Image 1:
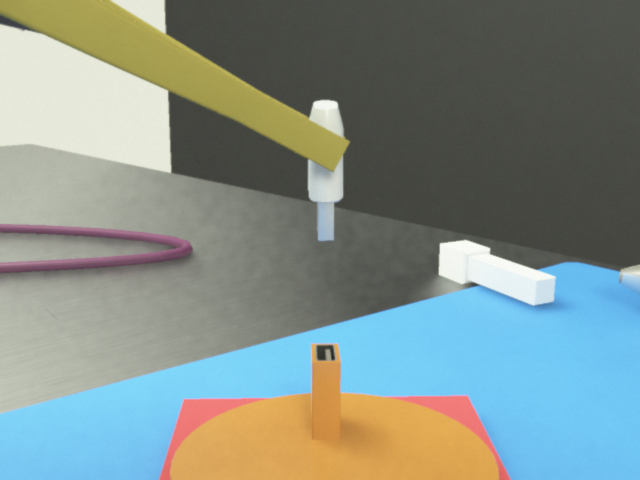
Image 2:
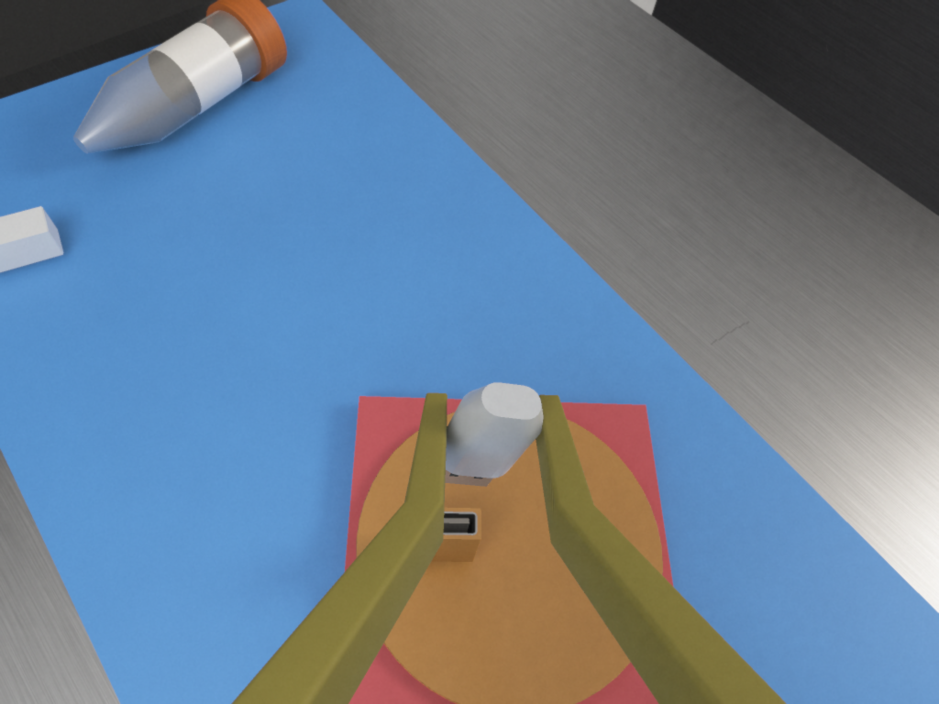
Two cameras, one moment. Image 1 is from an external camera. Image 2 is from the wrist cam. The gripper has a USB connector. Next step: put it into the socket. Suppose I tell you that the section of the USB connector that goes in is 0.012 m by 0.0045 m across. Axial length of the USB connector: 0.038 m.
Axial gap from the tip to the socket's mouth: 37 mm
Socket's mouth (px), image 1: (325, 352)
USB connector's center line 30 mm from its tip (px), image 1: (325, 133)
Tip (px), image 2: (460, 474)
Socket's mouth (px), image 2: (451, 523)

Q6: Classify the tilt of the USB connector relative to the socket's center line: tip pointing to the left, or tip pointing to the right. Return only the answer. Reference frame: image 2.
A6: Left

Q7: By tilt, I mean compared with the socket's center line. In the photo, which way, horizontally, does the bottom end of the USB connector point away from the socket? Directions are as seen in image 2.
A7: Left
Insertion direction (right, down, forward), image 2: [-0.08, 0.50, 0.86]
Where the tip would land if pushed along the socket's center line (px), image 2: (450, 523)
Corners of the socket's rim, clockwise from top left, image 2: (427, 513), (475, 513), (475, 533), (427, 532)
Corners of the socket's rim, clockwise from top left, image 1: (316, 345), (333, 345), (335, 360), (317, 360)
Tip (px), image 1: (325, 233)
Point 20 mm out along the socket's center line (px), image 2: (456, 499)
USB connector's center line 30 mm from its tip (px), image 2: (498, 419)
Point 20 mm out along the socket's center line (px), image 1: (325, 289)

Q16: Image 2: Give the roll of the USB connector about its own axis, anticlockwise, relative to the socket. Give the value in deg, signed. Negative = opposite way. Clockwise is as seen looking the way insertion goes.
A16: -1
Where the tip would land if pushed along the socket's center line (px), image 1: (324, 352)
